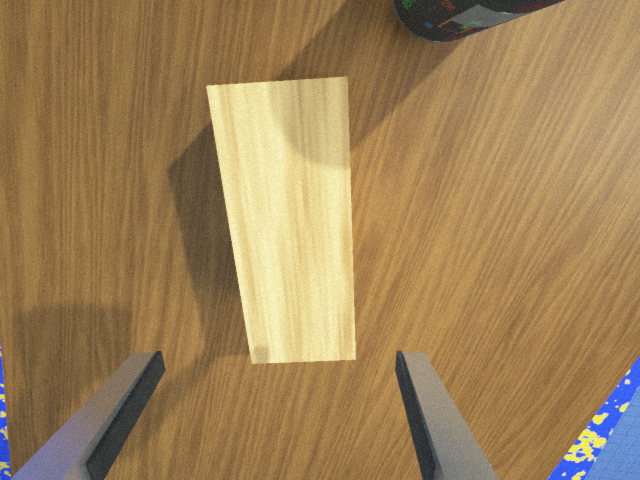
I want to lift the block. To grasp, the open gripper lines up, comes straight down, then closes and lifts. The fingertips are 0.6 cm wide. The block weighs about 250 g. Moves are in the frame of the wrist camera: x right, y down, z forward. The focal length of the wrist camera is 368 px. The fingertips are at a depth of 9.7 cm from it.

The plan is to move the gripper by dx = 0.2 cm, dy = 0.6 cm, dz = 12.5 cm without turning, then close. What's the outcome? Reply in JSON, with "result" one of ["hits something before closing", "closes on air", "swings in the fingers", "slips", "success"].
{"result": "success"}

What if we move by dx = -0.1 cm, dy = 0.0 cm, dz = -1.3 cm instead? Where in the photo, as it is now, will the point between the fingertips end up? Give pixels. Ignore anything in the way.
(269, 378)

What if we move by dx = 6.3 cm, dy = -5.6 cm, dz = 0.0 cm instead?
(517, 147)

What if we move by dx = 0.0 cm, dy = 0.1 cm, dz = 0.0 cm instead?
(279, 364)
